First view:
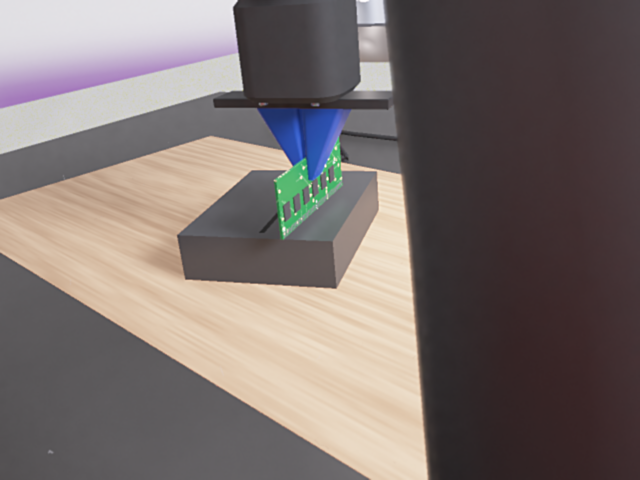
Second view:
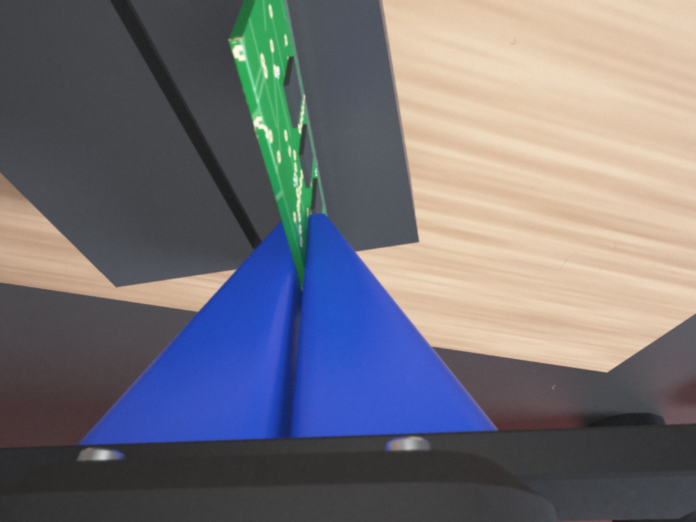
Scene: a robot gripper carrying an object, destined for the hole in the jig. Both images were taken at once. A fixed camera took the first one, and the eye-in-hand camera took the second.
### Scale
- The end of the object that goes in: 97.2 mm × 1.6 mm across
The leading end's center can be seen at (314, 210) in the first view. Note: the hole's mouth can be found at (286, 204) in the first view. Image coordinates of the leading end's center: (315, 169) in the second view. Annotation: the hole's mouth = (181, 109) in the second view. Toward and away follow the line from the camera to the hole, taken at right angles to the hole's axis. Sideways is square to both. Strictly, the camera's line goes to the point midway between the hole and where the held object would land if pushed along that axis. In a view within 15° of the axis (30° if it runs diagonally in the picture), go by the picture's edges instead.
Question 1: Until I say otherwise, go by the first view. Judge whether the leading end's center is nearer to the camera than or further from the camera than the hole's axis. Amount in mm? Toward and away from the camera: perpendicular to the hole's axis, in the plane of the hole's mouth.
28 mm nearer
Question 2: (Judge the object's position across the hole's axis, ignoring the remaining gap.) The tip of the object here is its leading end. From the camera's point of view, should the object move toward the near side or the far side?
Toward the far side.
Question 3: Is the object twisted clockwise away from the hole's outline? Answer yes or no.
Yes
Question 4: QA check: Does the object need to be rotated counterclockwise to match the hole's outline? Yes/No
Yes
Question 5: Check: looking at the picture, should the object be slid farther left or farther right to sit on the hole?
Farther left
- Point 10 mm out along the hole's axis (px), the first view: (284, 191)
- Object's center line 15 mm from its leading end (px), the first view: (312, 188)
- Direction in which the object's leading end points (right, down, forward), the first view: [0.08, 0.91, 0.40]
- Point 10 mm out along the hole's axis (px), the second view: (170, 134)
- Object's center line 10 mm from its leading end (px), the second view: (313, 196)
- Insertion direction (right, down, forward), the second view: [0.00, -0.76, 0.65]
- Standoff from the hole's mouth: 5 mm
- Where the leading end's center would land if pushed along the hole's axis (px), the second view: (316, 158)
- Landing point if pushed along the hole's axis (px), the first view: (315, 216)
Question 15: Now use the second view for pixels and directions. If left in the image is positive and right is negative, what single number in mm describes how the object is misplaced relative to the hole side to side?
-34 mm
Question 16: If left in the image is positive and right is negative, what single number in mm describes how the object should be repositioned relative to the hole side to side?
+34 mm
